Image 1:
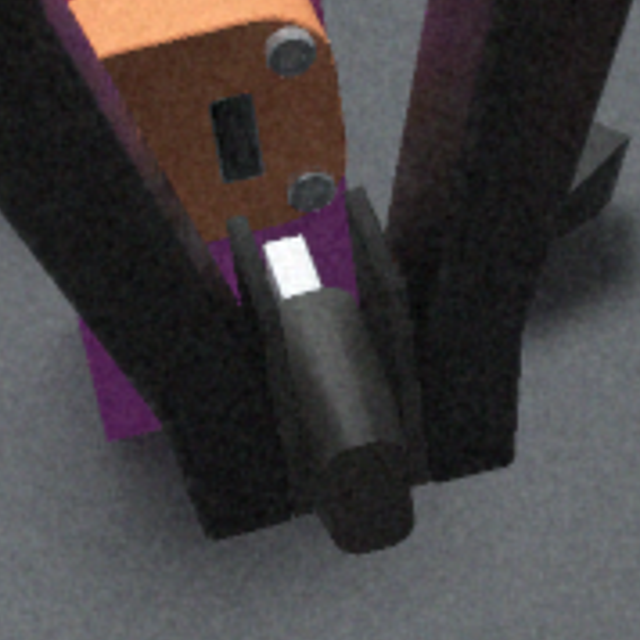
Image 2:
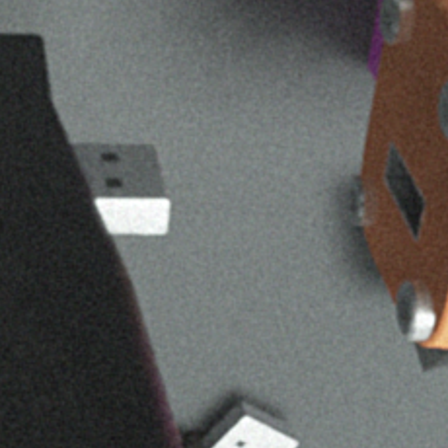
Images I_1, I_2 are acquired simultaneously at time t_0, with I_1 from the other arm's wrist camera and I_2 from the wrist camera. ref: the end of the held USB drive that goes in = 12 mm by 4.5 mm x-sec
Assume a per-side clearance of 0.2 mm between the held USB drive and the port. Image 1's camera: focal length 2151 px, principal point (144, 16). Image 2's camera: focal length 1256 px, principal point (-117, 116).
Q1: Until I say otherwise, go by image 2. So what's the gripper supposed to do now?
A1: It's lined up and straight, so slide it straight in.
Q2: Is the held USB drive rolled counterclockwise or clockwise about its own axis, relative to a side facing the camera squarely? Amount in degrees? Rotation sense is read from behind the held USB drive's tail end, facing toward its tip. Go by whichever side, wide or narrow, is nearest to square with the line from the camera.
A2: 33° clockwise
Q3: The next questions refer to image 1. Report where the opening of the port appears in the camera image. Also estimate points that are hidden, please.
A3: (236, 138)
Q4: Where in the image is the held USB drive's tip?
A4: (288, 279)
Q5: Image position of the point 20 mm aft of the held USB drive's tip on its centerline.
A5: (334, 402)
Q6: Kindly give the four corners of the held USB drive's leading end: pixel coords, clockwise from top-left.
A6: (262, 243), (302, 233), (314, 313), (275, 323)
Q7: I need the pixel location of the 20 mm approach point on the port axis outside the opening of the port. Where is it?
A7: (274, 241)
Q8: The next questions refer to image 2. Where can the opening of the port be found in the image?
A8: (404, 189)
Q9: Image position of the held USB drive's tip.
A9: (161, 187)
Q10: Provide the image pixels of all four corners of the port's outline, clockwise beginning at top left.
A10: (392, 142), (425, 202), (417, 239), (385, 178)
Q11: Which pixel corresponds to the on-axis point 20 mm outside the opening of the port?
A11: (221, 188)
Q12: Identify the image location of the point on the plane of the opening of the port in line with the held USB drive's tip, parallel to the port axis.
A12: (404, 189)
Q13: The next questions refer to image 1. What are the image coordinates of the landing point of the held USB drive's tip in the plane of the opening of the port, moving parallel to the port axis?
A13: (236, 138)
